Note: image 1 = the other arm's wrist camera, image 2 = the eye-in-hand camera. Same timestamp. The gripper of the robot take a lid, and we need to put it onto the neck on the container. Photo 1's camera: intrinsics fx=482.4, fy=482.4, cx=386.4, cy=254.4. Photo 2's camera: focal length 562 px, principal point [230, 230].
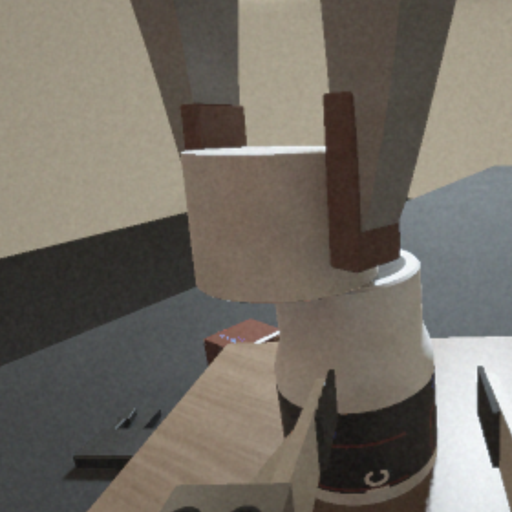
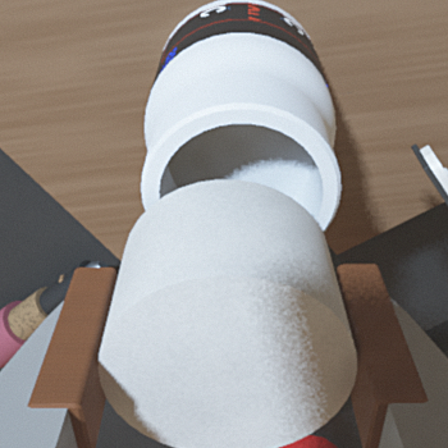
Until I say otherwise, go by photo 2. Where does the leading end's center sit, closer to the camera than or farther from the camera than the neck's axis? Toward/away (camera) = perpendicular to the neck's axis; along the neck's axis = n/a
farther
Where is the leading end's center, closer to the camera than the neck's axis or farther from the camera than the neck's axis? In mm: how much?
farther, 18 mm
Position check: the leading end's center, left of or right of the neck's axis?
left
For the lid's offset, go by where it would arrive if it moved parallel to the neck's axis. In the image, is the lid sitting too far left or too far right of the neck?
Left
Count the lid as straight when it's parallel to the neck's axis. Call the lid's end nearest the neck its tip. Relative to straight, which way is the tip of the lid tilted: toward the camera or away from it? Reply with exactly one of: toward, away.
away
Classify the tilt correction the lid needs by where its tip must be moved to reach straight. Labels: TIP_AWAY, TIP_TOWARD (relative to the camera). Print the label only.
TIP_TOWARD
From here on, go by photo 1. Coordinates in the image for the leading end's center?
[290, 273]
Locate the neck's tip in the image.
[346, 265]
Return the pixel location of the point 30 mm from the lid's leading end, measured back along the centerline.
[282, 155]
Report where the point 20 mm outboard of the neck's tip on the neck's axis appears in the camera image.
[339, 195]
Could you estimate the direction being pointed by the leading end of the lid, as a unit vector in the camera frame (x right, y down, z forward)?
[0.01, 0.97, 0.25]
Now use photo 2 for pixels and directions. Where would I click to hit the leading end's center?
[226, 268]
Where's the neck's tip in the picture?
[241, 197]
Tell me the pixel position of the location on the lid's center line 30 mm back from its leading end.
[228, 370]
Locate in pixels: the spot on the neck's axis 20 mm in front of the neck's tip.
[242, 259]
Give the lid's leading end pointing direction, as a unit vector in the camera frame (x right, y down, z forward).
[-0.01, -0.56, 0.83]
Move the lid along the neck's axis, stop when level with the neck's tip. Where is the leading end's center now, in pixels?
[226, 261]
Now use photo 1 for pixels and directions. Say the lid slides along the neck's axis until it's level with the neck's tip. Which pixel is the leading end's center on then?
[291, 282]
